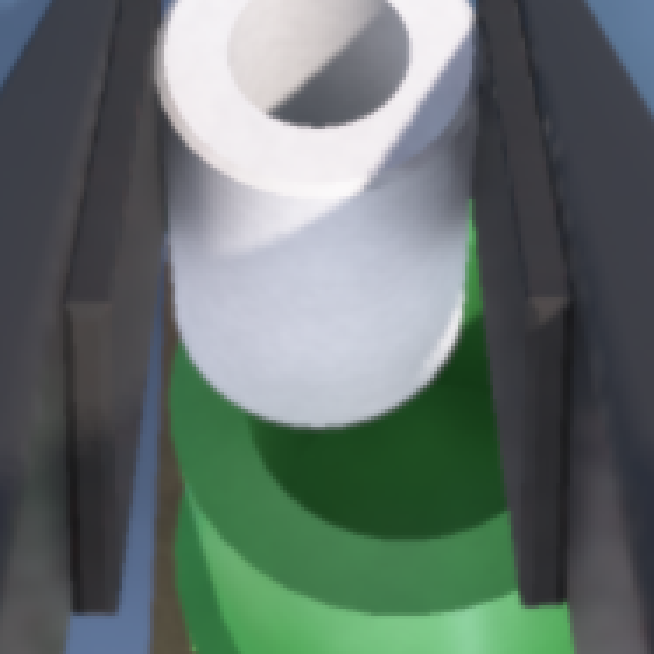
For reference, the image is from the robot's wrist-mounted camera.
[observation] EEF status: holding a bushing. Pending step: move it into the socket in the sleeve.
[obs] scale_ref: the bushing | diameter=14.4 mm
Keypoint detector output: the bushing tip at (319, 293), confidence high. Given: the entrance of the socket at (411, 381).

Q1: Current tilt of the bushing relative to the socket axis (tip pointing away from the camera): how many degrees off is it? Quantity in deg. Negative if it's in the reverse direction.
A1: 1
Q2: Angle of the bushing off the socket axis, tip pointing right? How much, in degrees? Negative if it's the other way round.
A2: -5
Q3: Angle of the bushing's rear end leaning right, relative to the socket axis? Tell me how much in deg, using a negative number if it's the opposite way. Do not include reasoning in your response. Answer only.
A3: 5
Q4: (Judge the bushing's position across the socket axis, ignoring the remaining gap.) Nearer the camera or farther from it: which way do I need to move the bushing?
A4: Nearer the camera.
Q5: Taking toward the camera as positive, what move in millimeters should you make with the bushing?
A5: 4.4 mm
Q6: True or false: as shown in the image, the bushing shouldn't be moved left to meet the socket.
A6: True
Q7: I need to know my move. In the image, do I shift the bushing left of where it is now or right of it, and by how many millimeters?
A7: Right of it, 3.9 mm
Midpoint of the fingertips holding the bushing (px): (319, 98)
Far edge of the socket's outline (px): (387, 237)
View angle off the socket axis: 28°
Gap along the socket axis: 2.5 mm
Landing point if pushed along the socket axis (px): (323, 317)
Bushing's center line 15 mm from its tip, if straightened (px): (291, 132)
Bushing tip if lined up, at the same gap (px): (408, 358)
